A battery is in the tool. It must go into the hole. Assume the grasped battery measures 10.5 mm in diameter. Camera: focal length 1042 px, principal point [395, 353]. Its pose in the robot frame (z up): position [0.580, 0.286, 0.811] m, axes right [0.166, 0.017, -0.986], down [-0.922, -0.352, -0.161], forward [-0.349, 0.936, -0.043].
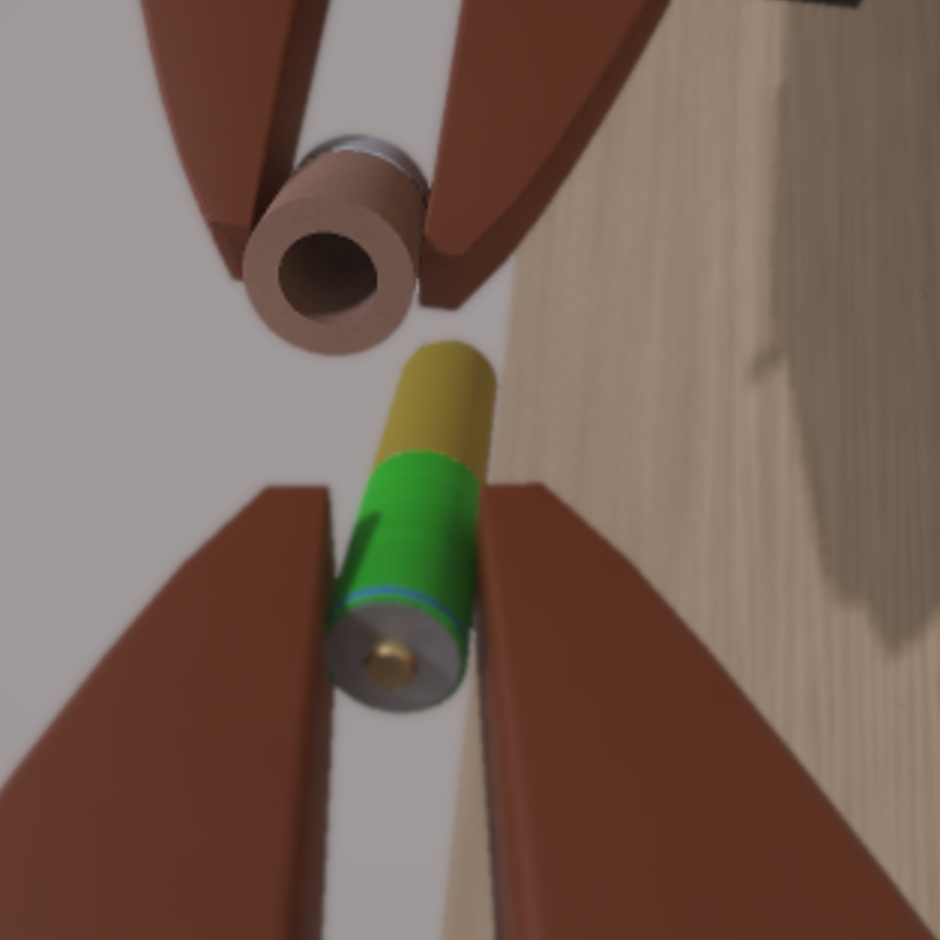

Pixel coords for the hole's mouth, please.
[327, 279]
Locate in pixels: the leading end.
[448, 382]
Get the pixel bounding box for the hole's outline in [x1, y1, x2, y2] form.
[278, 232, 377, 324]
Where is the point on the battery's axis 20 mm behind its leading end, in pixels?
[429, 479]
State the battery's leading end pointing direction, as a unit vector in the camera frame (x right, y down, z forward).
[0.13, -0.41, 0.90]
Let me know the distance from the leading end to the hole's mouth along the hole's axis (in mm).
6.2
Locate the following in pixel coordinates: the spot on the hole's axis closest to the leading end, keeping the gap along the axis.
[317, 303]
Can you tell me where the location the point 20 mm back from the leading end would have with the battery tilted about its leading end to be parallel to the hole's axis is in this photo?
[431, 492]
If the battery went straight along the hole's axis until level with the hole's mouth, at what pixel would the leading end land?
[453, 355]
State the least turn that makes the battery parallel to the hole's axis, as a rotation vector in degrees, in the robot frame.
[1, -1, -4]
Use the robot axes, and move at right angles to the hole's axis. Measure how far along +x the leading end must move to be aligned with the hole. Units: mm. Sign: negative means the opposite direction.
6.2
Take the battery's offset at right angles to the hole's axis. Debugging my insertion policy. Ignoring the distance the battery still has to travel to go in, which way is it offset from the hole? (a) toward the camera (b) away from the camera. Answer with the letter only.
b
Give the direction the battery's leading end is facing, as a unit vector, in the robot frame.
[0.08, 0.99, -0.11]
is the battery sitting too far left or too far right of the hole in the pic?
too far right
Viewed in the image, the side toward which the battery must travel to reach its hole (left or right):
Left
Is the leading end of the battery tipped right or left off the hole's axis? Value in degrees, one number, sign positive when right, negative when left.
2
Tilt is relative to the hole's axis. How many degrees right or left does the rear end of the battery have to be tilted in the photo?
2° right.
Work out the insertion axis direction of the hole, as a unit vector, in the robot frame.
[0.15, 0.99, -0.08]
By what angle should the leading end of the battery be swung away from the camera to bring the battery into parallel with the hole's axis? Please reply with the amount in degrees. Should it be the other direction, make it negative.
-4
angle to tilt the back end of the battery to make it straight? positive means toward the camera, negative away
-4°
